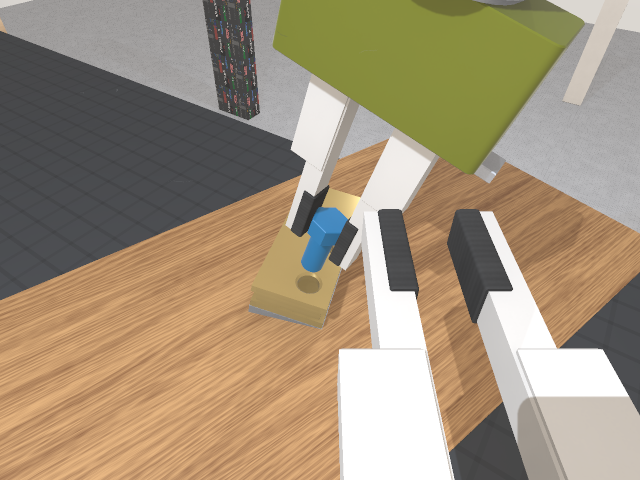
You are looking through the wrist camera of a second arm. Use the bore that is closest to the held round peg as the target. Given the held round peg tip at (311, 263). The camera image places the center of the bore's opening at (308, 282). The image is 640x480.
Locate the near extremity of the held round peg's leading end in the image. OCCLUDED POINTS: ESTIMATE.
(309, 271)
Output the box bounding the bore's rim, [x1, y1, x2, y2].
[297, 273, 319, 291]
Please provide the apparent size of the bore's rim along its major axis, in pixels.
23 px
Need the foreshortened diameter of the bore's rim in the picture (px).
17 px
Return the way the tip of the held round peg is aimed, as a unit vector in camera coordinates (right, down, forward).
[-0.27, 0.61, 0.74]
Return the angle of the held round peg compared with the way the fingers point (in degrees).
0.0 deg
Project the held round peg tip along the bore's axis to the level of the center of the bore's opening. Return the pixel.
(308, 278)
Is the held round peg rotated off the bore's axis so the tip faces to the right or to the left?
Left
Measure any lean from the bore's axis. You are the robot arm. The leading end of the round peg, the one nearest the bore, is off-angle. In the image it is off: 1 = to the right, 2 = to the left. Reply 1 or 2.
2
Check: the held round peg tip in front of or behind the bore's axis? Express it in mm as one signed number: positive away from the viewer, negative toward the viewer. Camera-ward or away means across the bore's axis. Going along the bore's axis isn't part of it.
3.8
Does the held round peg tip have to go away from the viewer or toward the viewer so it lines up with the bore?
Toward
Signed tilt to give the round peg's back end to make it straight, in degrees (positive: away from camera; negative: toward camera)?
+3.5°
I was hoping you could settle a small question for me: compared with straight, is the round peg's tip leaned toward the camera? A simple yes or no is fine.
No
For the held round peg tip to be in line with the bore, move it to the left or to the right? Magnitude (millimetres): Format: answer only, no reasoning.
Right, 0.9 mm
